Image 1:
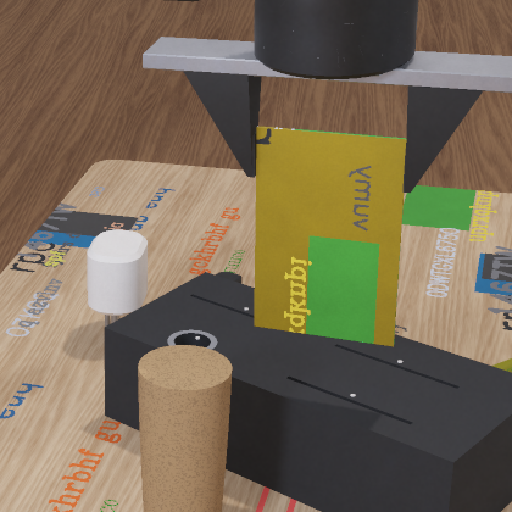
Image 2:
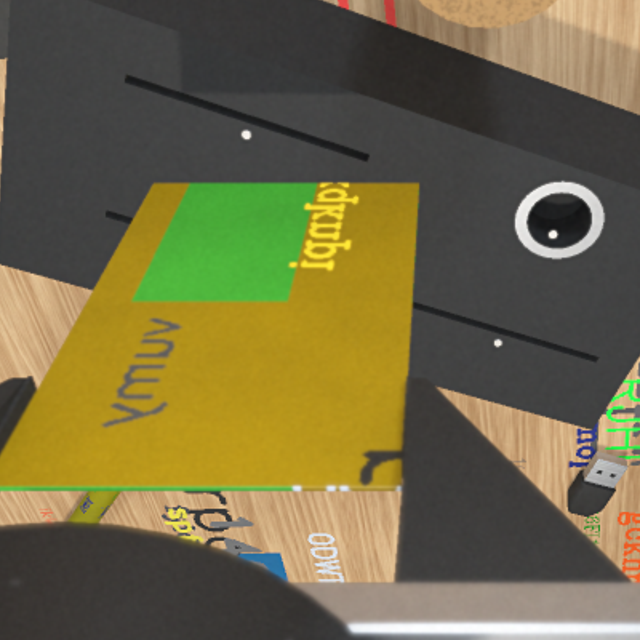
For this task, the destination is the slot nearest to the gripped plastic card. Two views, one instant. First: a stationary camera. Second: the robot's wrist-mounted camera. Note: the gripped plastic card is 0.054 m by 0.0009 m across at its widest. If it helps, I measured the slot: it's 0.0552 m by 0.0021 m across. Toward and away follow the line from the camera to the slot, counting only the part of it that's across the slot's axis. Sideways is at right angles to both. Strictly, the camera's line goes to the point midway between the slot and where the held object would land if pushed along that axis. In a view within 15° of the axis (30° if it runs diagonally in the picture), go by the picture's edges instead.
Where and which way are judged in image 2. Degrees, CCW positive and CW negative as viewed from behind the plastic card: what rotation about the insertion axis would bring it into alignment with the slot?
-20°
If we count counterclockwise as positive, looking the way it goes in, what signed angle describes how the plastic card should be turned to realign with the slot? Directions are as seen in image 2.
-20°
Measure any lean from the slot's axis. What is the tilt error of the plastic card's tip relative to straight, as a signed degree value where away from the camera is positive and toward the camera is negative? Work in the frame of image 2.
+2°
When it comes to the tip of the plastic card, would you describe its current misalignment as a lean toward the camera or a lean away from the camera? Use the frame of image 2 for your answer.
Away
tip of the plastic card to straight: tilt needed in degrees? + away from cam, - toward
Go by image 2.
-2°
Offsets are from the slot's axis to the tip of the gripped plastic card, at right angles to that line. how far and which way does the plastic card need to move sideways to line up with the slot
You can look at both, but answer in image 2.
11.6 mm left
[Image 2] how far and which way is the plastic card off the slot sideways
11.6 mm right
